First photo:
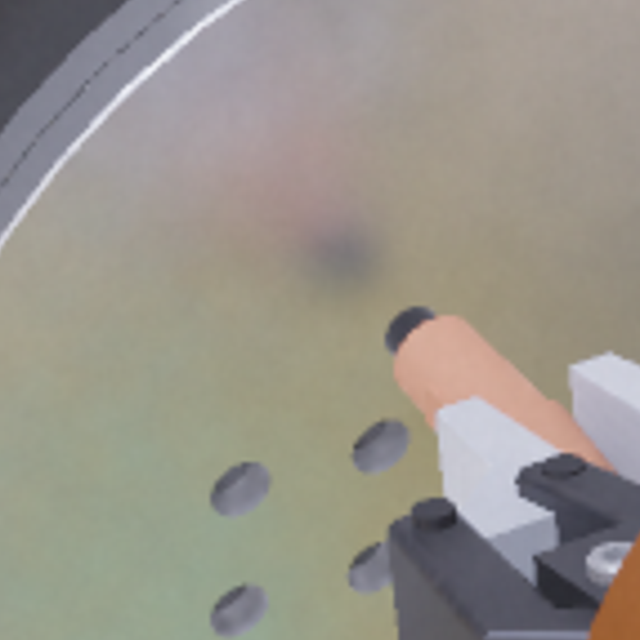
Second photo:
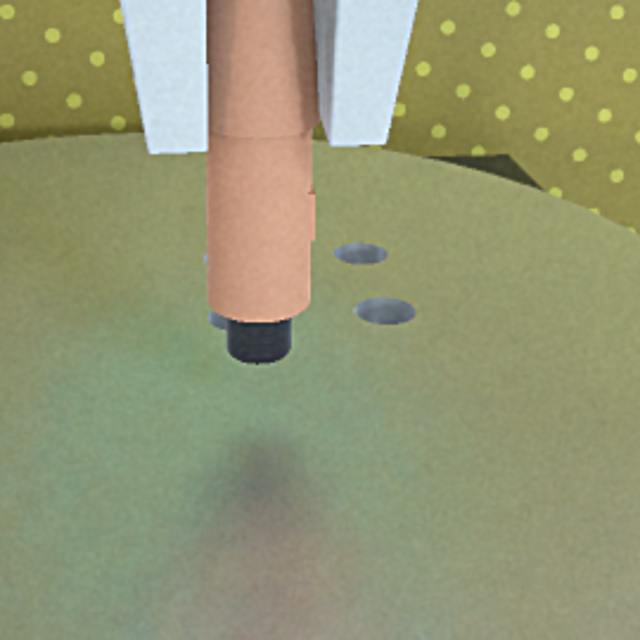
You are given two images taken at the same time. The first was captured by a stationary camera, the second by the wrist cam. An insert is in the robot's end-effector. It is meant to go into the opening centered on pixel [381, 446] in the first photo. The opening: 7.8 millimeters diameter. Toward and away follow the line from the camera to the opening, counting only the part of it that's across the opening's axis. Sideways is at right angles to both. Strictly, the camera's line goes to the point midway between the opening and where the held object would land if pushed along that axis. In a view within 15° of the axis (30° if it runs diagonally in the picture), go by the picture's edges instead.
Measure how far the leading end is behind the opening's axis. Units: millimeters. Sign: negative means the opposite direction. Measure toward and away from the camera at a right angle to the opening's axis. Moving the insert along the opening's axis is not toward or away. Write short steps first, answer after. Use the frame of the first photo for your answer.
The first photo: leading end at [410, 331], opening at [381, 446]
The second photo: leading end at [258, 348], opening at [239, 317]
Let g be the gap along the axis, d the offset away from the first photo's camera, and s the offset to the right in the first photo
s ≈ 11.6 mm
In the first photo it looks -7.8 mm out along the axis: 0.73 g + 0.69 d - 0.01 s = -7.8
In the second photo it looks 2.1 mm across the axis (right is positive): -0.61 d - 0.79 s = 2.1
Solving: g = 6.9 mm, d = -18.5 mm
Final answer: -18.5
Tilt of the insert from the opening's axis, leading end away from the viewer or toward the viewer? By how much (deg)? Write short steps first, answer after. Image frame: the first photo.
Leading end at [410, 331]
10 mm back along its center line: [453, 375]
If it were straight, that would be at [453, 377]
The difference has a component of 1.9 px toward the viewer
At about 6.11 px/mm, that's 1.9 / 6.11 = 0.3 mm
Its rear end leans asin(0.3 / 10) = 2° that way, so its leading end points away from the viewer
Final answer: 2 degrees away
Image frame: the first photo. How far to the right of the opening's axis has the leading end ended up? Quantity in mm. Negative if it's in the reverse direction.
11.6
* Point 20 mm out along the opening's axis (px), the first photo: [464, 541]
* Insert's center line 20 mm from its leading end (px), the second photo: [258, 170]
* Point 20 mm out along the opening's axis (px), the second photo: [237, 165]
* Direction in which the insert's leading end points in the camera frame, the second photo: [0.00, 0.97, 0.26]
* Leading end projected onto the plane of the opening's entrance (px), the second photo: [259, 407]
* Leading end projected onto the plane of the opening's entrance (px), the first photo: [381, 300]
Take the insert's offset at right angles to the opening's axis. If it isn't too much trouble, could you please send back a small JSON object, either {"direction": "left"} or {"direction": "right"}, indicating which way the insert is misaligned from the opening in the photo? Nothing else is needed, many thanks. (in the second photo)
{"direction": "right"}
